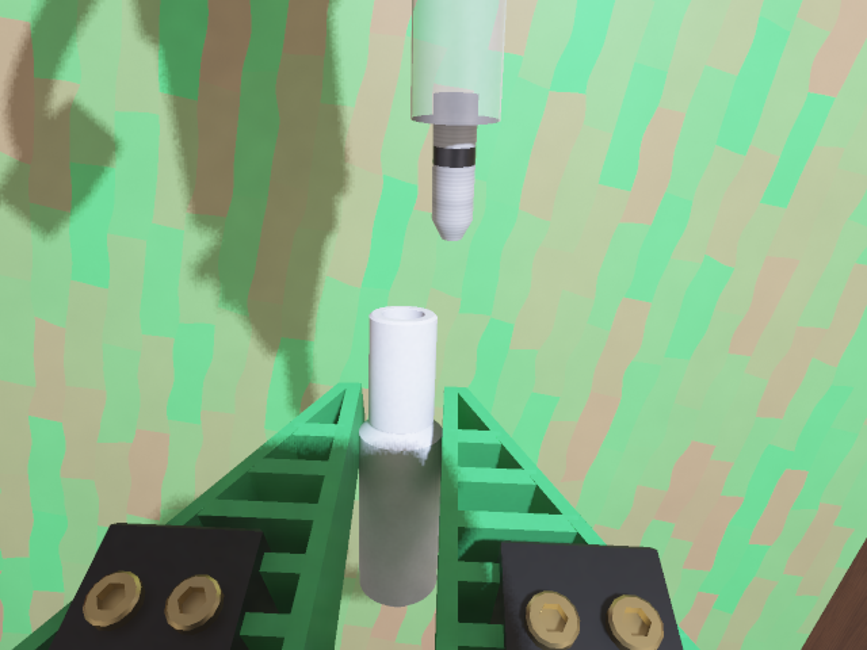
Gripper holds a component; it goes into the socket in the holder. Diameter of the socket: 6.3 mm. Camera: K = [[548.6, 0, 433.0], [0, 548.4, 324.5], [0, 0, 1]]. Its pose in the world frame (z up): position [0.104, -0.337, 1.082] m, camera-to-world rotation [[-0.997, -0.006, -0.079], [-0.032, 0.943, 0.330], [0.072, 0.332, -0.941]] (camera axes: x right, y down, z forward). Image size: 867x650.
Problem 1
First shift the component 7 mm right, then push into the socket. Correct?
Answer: No. That move goes the wrong way. Tilt the component's rear end 11 degrees away from the camera, pivoting on its leading end. Shift the component 7 mm left. Then slide it straight in.
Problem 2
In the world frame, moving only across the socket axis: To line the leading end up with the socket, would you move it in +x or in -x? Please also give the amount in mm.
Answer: 7 mm +x
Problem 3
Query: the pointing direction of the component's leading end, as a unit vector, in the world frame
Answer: [-0.03, 0.99, -0.14]
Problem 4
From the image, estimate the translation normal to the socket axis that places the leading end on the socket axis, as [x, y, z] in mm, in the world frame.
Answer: [6.6, 0.0, -0.3]
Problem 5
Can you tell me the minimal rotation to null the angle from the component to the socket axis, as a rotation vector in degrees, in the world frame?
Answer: [11, 0, -2]
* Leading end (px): [451, 237]
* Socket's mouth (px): [403, 313]
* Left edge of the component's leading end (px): [441, 237]
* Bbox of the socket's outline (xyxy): [381, 308, 424, 319]
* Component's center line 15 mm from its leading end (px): [455, 125]
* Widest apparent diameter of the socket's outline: 43 px
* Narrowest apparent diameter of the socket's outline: 11 px
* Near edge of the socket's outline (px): [402, 319]
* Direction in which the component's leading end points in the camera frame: [-0.02, 0.89, 0.46]
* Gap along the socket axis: 11 mm
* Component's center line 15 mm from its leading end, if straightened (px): [456, 124]
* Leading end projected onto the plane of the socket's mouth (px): [448, 314]
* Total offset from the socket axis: 7 mm
